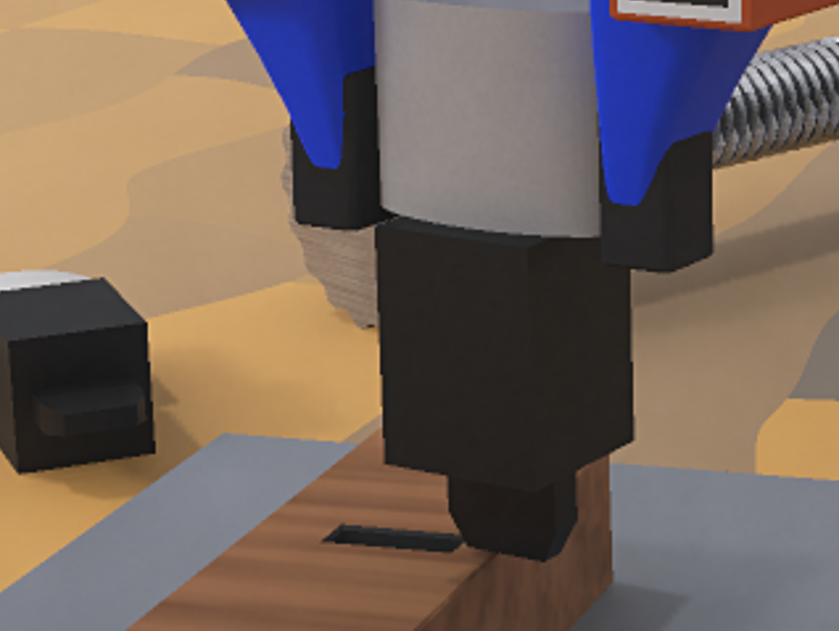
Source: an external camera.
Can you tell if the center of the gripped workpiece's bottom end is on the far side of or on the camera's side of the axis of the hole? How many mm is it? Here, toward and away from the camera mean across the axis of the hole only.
camera's side, 8.1 mm

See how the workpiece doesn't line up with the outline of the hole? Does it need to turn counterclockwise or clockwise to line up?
counterclockwise

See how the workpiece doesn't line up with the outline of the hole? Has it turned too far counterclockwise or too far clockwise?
clockwise

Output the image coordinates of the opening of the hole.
[395, 538]

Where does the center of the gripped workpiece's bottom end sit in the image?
[513, 550]

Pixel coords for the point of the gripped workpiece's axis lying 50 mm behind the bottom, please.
[500, 134]

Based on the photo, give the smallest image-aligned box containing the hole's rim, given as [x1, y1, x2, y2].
[325, 526, 465, 551]

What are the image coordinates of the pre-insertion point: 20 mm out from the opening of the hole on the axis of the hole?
[387, 378]

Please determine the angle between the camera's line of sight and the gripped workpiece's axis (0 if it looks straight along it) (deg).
70°

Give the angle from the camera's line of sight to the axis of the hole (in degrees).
70°

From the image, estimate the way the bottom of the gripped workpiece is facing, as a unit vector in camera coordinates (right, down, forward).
[0.02, 0.98, 0.22]

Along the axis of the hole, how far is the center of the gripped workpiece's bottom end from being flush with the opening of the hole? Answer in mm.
0.7 mm

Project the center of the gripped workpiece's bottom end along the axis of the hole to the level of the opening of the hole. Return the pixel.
[513, 555]

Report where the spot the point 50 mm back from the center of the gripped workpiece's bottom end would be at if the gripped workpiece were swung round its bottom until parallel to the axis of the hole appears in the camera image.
[496, 134]
